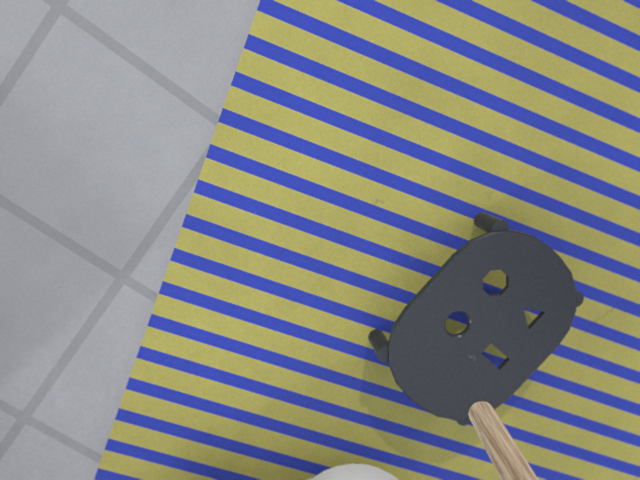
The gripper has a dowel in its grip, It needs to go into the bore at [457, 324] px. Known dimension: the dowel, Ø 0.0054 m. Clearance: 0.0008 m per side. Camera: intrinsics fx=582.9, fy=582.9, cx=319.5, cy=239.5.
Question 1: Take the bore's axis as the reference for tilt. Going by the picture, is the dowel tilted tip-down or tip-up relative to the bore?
tip-down
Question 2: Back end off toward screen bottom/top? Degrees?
Toward screen top, 4°
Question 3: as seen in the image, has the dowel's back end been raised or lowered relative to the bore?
it's been raised.
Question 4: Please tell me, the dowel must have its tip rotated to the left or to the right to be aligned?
To the left.
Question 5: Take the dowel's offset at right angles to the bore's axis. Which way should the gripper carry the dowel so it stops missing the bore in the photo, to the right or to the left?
It should carry it to the right.
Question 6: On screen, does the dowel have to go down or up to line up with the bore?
Up
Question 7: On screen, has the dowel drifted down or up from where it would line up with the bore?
Down
